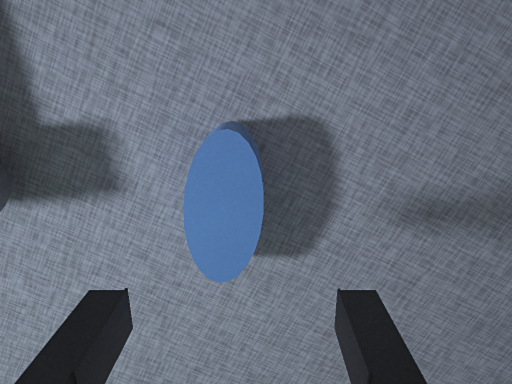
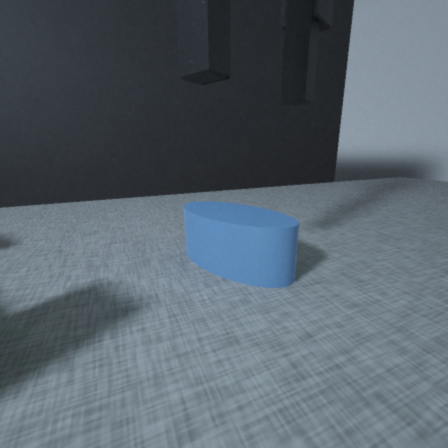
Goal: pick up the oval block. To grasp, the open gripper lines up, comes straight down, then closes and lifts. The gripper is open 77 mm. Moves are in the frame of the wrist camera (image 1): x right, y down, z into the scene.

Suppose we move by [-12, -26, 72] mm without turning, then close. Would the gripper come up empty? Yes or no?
No

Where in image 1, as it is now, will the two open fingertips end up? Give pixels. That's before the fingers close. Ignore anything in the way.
[154, 222] and [286, 222]

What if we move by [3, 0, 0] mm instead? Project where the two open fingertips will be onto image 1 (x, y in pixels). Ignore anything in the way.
[139, 308] and [344, 308]

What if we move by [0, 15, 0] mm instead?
[130, 347] and [335, 348]
